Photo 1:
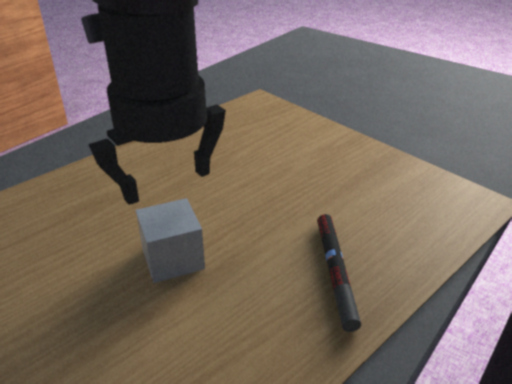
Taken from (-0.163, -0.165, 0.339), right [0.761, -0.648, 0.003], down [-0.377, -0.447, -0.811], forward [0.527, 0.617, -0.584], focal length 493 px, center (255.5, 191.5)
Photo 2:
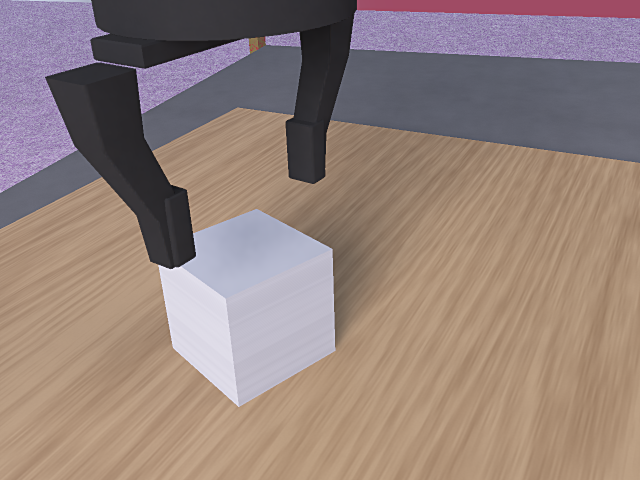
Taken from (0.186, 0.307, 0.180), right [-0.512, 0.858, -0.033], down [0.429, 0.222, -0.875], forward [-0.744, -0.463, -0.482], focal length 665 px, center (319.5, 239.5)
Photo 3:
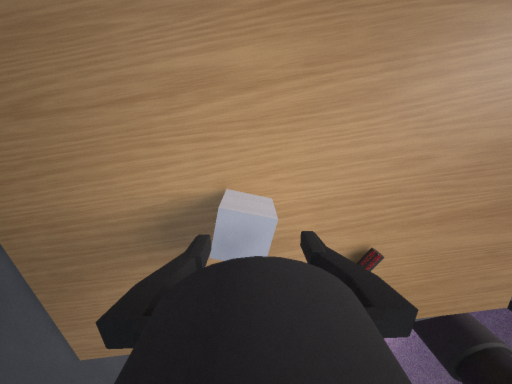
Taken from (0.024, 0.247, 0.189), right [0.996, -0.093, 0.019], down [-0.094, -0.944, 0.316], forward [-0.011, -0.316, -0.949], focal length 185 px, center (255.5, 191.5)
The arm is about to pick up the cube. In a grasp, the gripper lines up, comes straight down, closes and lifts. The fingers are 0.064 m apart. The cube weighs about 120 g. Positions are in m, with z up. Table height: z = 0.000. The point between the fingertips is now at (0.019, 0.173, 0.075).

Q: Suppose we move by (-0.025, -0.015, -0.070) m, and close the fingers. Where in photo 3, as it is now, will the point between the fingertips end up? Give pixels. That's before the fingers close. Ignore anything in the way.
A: (233, 218)

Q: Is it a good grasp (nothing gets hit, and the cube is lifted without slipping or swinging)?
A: No
